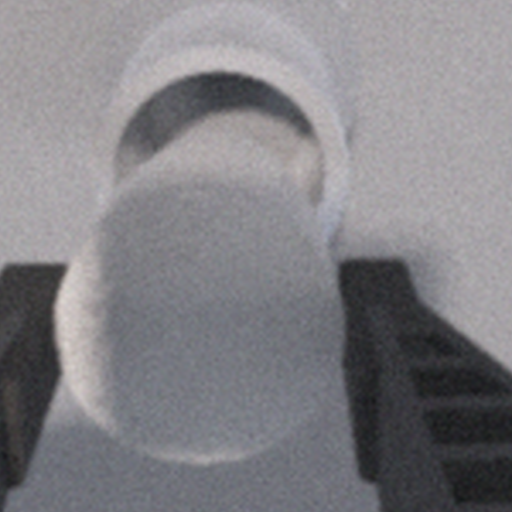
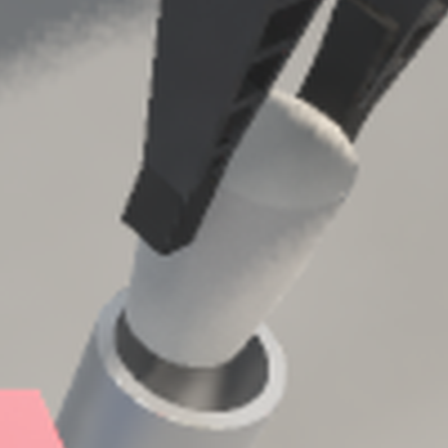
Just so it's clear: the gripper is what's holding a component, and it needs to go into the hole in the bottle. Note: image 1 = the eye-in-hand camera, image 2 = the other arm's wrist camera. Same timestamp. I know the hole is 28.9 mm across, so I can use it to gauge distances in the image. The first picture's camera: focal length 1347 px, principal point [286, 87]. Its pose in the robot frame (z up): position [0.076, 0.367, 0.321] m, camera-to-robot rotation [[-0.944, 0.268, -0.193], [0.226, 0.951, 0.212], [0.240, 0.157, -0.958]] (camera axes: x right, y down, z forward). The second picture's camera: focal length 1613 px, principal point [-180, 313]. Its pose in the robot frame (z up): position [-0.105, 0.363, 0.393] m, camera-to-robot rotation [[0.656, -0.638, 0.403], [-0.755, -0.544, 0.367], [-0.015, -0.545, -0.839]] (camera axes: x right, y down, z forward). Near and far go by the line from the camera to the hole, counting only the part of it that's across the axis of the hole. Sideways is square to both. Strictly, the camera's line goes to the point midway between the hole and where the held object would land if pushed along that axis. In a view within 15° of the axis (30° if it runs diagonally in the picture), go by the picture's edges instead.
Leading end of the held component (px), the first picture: [216, 209]
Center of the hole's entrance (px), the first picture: [219, 174]
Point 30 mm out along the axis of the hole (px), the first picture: [211, 242]
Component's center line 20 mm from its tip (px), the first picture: [209, 258]
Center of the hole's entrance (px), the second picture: [191, 349]
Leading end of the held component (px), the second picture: [184, 321]
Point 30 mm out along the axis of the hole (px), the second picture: [248, 233]
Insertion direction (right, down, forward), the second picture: [-0.15, 0.66, 0.73]
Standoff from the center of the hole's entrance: 0.37 cm
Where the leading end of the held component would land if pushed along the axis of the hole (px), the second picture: [178, 334]
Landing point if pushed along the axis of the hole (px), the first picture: [217, 202]
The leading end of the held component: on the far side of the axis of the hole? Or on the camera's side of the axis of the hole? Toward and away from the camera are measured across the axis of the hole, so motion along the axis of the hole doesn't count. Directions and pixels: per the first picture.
Far side
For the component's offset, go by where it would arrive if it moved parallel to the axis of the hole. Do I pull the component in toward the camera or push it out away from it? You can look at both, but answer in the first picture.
Pull it in toward the camera, 4.0 mm.
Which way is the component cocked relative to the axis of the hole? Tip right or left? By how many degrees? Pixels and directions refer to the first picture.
0.3 deg right
